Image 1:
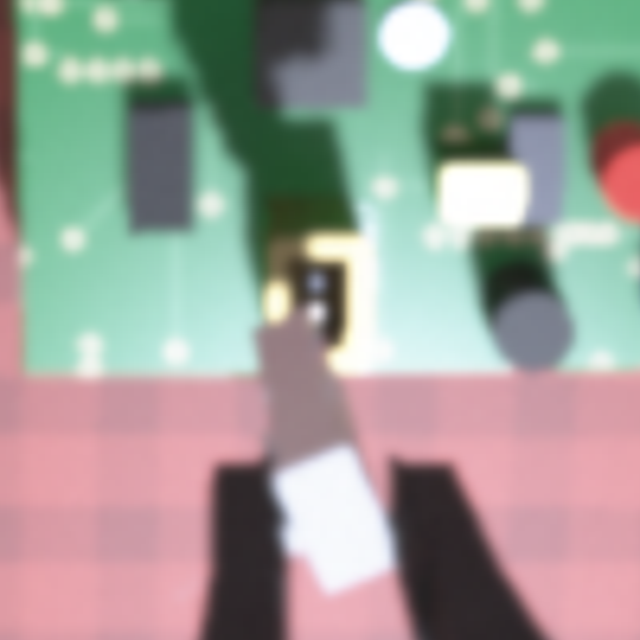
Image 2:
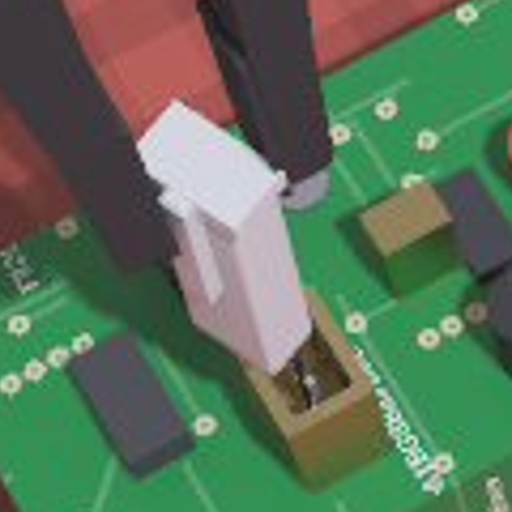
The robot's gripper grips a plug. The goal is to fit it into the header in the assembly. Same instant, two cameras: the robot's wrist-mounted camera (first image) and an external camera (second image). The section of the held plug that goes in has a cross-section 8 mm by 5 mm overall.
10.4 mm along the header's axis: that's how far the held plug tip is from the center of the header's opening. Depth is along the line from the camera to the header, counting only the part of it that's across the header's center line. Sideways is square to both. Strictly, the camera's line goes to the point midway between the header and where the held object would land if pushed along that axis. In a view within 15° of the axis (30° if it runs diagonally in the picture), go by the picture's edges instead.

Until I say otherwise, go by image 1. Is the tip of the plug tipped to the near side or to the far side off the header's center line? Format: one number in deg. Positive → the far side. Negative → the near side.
-3

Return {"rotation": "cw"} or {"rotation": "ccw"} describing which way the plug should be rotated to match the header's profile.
{"rotation": "cw"}

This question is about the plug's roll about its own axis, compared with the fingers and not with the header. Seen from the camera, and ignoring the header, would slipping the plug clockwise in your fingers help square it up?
Yes

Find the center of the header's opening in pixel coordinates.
x=318, y=304

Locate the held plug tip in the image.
x=297, y=358

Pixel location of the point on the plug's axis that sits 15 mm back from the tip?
x=318, y=441

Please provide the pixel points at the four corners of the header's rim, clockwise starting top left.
x=286, y=256, x=351, y=255, x=350, y=351, x=284, y=352

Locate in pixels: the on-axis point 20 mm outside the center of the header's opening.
x=340, y=397

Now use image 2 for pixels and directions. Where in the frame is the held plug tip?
x=252, y=325

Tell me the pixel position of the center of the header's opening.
x=298, y=360

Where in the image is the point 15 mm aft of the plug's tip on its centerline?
x=227, y=241

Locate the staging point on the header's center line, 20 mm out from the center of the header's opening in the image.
x=256, y=247

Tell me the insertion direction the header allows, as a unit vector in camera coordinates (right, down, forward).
[0.02, 0.42, 0.91]

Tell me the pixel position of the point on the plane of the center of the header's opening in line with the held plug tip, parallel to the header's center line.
x=274, y=381

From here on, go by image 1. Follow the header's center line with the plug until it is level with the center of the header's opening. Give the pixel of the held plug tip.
x=287, y=311

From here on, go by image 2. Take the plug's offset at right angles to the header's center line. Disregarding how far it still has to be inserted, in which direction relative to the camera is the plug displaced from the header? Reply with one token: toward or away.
toward

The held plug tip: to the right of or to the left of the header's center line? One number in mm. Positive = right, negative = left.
-2

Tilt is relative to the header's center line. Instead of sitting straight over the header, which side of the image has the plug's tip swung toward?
Left
